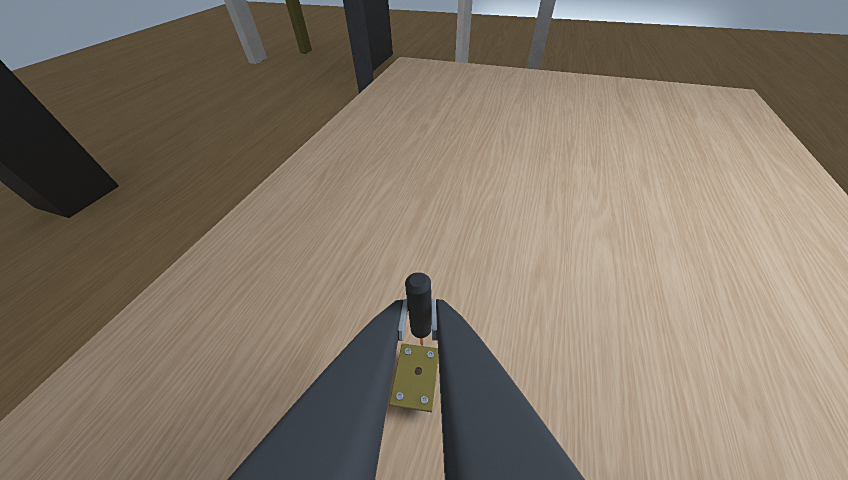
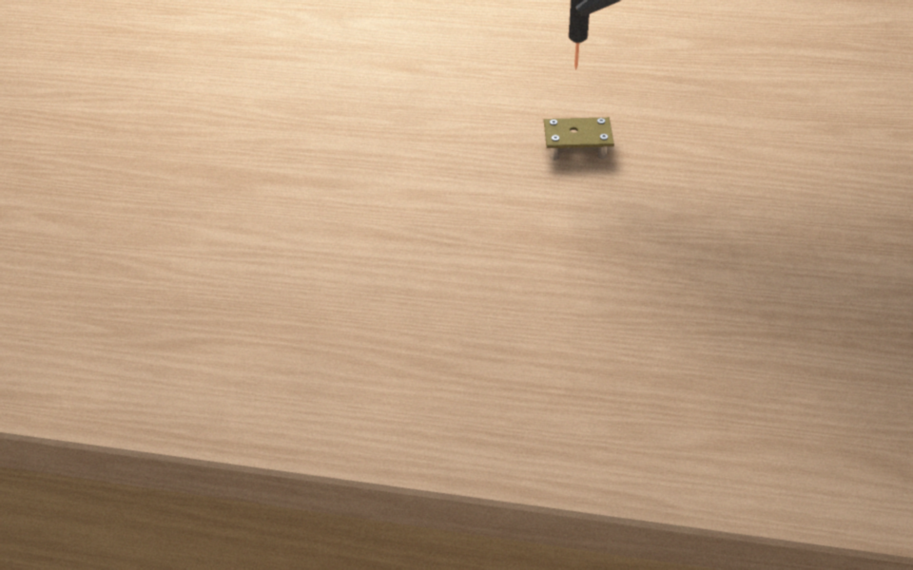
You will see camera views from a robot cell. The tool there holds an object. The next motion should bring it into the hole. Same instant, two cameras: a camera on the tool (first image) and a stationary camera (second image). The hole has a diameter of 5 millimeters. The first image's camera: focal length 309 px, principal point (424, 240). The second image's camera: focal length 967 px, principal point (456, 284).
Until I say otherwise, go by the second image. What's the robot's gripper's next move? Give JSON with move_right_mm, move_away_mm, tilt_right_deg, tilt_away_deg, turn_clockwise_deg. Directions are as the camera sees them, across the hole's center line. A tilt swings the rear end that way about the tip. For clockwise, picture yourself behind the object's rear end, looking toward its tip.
{"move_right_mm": 1.1, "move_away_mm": -3.5, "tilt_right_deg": 0, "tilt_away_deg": 0, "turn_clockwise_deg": 0}
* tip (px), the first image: (422, 345)
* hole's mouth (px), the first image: (418, 370)
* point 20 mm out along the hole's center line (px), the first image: (416, 359)
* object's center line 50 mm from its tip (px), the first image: (419, 298)
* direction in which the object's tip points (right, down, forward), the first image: [0.02, 0.67, 0.74]
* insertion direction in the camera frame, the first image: [0.02, 0.67, 0.74]
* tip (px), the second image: (575, 70)
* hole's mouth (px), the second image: (573, 129)
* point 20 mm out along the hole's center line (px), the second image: (575, 101)
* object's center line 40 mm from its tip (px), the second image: (580, 6)
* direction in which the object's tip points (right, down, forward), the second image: [0.03, 0.69, 0.72]
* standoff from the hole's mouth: 3.88 cm
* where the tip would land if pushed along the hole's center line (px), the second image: (572, 126)
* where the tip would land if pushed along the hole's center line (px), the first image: (423, 370)
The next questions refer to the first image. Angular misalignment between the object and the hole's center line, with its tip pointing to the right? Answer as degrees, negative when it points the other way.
0
